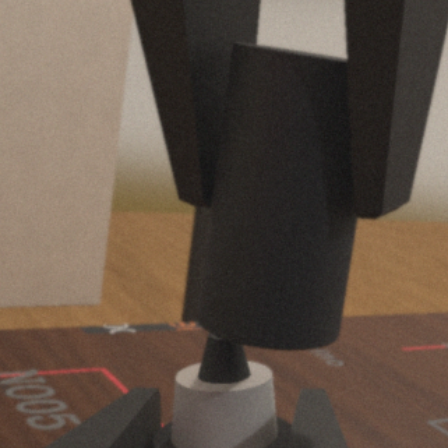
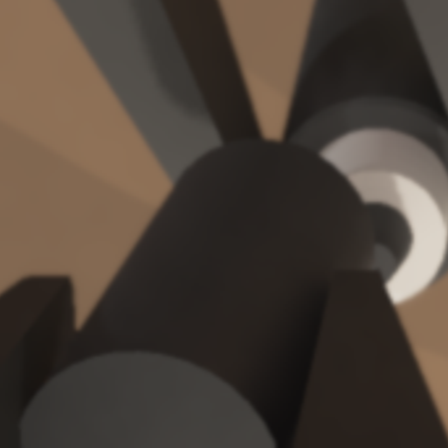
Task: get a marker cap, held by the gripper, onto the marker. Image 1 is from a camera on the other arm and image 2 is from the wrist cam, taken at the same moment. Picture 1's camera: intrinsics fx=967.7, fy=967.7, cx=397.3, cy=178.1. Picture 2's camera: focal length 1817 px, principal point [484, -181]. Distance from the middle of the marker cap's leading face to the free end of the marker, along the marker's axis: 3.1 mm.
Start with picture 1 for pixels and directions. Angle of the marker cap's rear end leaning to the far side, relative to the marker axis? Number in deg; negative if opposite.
-2
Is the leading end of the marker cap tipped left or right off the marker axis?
left
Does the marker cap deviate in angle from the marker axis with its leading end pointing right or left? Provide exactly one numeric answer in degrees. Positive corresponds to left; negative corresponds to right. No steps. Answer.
8
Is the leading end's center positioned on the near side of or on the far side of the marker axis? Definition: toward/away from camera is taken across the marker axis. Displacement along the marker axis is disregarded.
near side
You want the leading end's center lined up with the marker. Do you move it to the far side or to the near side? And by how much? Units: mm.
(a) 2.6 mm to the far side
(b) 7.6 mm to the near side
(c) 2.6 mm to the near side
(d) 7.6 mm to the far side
d
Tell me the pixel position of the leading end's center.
[268, 326]
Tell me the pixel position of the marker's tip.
[224, 334]
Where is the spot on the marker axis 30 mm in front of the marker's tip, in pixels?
[222, 114]
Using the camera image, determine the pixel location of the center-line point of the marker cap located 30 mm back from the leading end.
[302, 96]
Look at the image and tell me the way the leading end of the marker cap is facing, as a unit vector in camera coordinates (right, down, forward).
[-0.16, 0.98, 0.14]
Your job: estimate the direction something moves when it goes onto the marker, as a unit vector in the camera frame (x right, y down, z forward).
[-0.02, 0.99, 0.13]
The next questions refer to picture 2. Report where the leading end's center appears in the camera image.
[268, 237]
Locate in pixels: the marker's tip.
[371, 266]
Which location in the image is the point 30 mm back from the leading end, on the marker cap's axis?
[170, 433]
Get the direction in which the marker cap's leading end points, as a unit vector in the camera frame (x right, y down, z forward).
[0.11, -0.23, 0.97]
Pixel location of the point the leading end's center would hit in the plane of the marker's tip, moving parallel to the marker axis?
[272, 222]
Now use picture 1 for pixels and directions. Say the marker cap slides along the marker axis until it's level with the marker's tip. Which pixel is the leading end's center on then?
[268, 350]
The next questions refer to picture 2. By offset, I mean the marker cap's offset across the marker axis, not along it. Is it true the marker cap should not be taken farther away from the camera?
No
